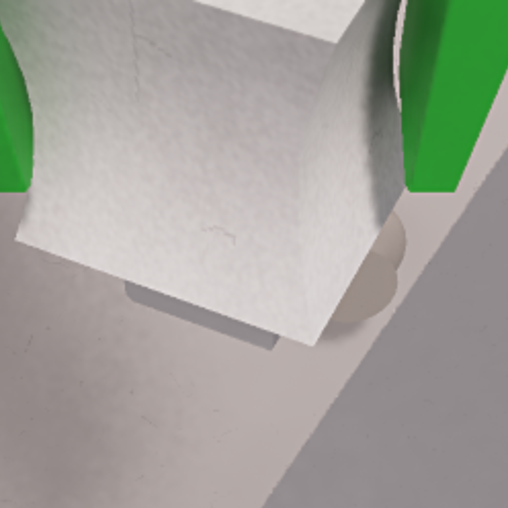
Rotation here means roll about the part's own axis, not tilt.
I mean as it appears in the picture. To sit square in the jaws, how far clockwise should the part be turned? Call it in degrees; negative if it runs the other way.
-25

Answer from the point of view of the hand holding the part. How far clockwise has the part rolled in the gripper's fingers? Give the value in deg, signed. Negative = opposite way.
25

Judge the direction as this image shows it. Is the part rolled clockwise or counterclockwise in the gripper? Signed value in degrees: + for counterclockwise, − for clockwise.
-25
